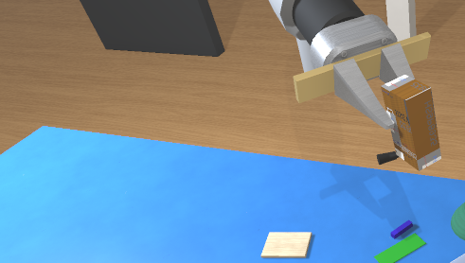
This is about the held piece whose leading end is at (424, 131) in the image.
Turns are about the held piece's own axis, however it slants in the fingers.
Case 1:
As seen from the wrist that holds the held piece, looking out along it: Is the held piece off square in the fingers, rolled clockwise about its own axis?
yes

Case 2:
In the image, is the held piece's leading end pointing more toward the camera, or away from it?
toward
